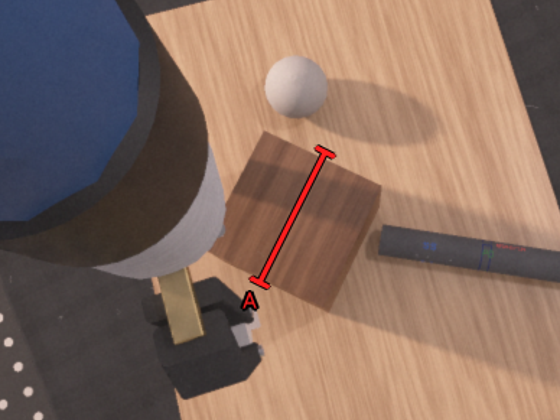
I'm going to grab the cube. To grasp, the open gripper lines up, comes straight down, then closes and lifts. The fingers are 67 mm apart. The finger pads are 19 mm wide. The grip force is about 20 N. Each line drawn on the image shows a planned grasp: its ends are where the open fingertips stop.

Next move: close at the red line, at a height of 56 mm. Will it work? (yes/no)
yes
